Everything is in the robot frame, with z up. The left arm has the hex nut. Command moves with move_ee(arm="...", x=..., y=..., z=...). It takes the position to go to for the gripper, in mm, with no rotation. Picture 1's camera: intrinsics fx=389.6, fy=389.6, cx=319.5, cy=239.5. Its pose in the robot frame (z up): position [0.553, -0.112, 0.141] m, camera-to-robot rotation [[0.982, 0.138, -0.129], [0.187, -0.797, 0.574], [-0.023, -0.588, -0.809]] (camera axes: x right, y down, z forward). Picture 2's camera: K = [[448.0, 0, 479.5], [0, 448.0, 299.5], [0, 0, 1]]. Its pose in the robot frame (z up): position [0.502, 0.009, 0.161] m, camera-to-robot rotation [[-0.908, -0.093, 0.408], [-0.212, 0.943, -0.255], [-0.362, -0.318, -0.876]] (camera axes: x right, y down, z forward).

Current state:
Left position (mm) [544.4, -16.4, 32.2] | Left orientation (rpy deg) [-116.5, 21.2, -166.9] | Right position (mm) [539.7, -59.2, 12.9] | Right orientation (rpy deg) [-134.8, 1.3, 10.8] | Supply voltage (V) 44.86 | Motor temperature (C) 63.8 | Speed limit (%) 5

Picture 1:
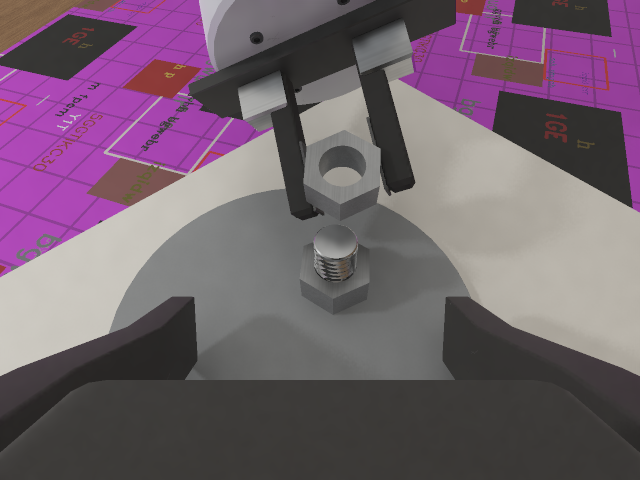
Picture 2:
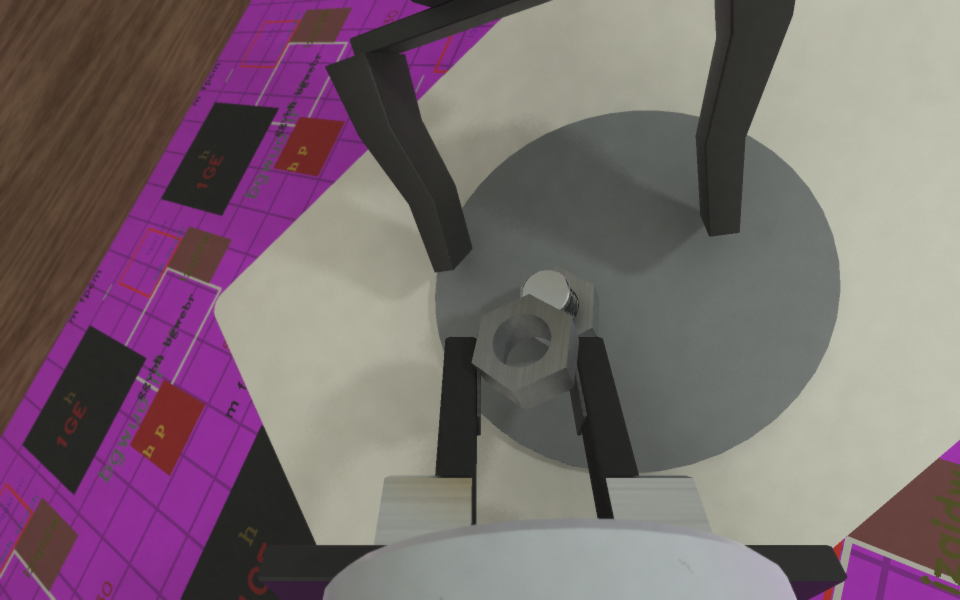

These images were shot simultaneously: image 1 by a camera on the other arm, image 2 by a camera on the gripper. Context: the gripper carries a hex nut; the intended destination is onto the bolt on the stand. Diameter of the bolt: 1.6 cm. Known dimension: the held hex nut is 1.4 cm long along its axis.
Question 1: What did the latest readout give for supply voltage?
44.86 V
